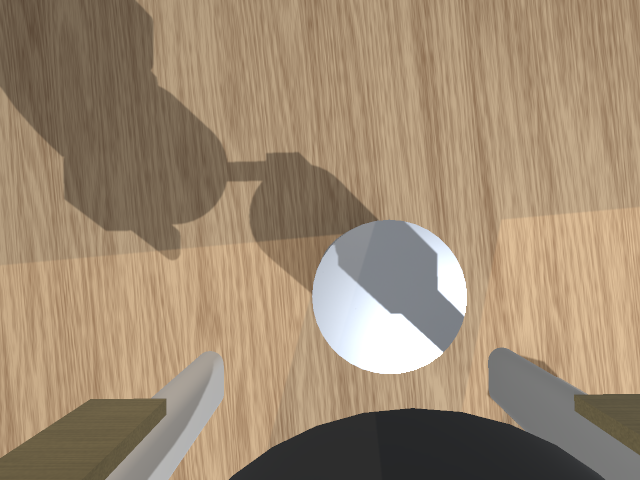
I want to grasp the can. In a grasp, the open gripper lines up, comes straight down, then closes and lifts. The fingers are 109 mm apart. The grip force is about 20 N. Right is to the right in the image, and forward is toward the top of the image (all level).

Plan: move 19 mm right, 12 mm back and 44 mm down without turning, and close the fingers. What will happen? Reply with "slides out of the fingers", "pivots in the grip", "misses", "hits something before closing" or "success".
slides out of the fingers

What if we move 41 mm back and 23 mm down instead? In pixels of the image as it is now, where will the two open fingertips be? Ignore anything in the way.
(237, 448) and (467, 446)
